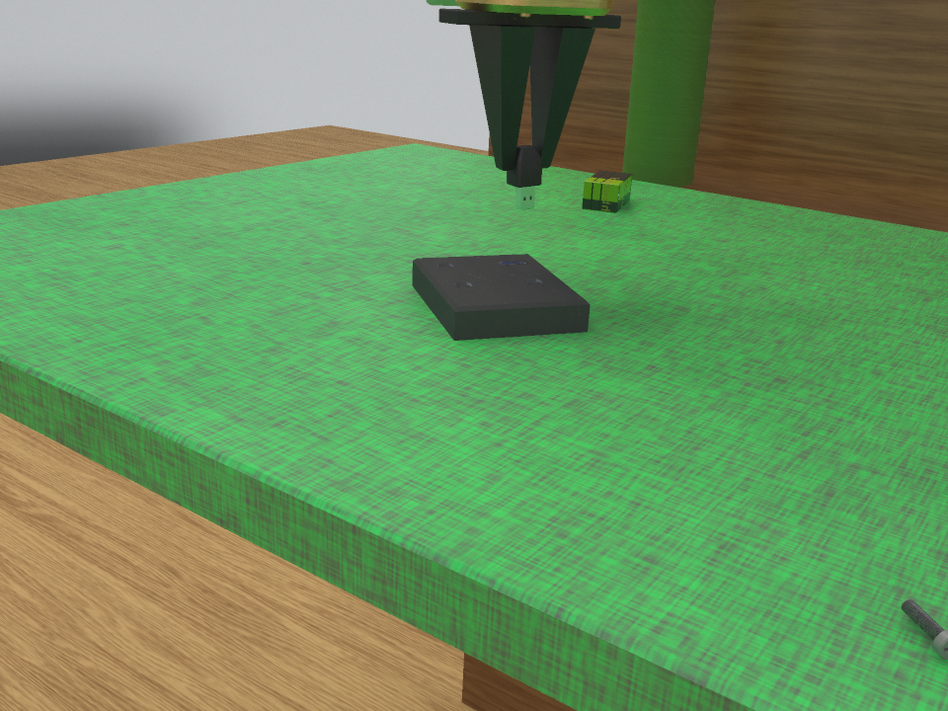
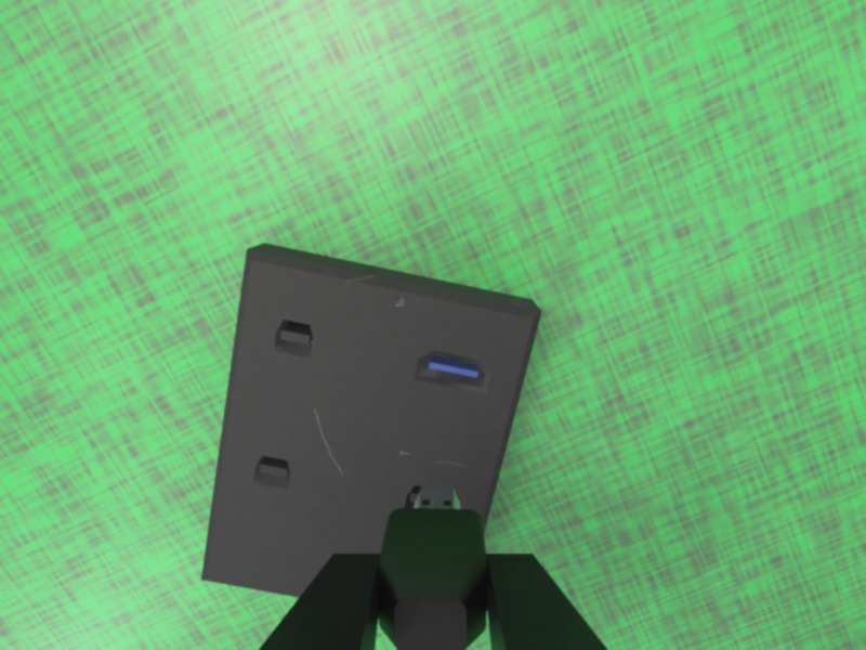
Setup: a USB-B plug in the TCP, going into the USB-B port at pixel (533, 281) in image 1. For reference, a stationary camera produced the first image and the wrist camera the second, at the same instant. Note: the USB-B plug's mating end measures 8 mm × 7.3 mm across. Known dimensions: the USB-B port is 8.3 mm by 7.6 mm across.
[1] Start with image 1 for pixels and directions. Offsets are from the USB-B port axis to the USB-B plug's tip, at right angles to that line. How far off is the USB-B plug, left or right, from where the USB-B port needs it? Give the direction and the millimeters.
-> 7.2 mm left

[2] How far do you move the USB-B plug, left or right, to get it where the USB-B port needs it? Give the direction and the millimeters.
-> 7.2 mm right

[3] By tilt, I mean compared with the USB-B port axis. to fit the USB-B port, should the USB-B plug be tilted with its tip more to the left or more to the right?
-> left

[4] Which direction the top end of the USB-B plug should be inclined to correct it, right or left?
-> It should be inclined to the right.

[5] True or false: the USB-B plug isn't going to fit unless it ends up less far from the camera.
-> True

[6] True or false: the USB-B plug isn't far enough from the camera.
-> False
